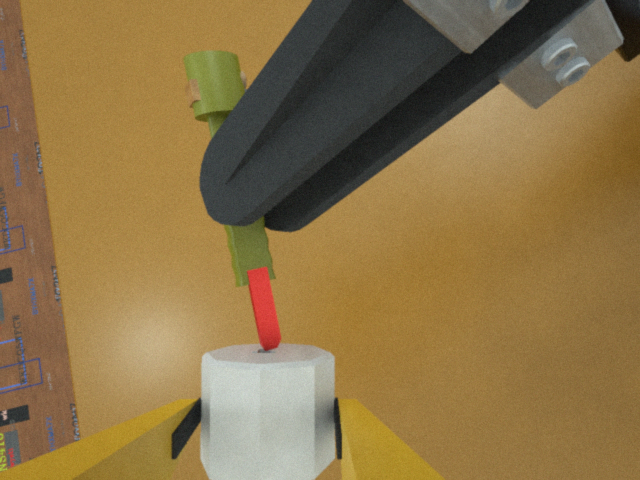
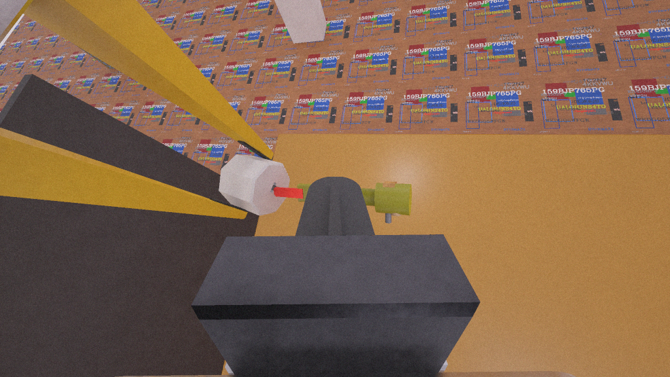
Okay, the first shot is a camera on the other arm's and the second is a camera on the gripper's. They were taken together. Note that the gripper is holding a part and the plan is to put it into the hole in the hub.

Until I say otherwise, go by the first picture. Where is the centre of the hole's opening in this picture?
[264, 351]
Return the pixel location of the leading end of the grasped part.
[269, 348]
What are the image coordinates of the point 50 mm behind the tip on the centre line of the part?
[224, 125]
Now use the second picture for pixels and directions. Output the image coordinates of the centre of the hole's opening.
[275, 188]
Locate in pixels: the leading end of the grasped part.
[275, 190]
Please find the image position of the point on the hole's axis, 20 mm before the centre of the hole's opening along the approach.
[307, 199]
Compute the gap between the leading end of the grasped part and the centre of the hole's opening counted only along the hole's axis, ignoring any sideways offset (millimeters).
0.4 mm
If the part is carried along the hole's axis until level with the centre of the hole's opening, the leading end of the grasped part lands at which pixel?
[274, 190]
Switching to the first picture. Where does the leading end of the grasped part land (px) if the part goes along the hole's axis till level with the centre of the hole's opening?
[269, 350]
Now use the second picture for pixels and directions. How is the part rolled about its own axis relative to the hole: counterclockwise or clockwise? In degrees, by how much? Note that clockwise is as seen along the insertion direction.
Can't tell exactly from this view: probably between 14° counterclockwise and 53° counterclockwise. I'd look again from closer, or from another side.
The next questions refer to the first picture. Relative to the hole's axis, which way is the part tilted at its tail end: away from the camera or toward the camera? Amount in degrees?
toward, 1°
